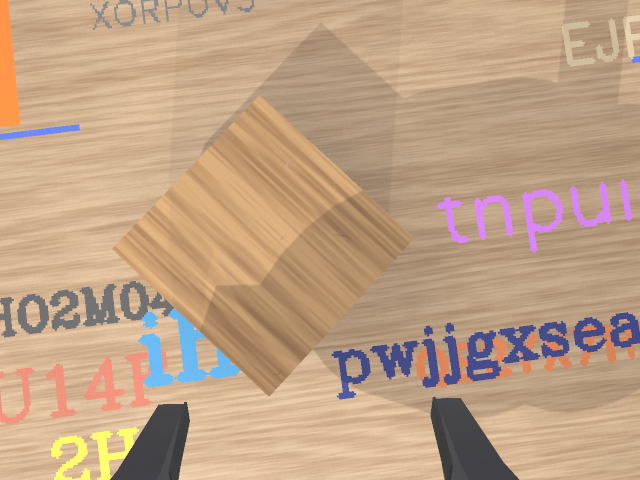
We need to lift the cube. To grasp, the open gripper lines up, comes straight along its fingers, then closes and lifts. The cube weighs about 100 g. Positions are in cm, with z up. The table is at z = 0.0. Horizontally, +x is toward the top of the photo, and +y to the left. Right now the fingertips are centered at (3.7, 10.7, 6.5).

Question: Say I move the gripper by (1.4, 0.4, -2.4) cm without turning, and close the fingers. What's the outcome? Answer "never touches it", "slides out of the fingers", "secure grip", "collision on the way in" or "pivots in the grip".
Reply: slides out of the fingers
